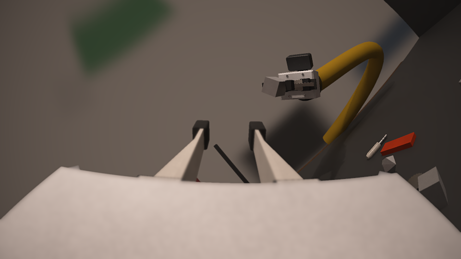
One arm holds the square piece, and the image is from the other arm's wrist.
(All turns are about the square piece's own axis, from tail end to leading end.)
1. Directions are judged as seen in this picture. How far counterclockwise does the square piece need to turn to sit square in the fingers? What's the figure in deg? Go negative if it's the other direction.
23
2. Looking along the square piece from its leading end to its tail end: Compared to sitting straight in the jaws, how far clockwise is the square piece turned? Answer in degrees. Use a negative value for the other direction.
23
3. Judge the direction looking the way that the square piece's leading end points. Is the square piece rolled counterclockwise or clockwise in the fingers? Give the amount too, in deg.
Counterclockwise, 23 degrees
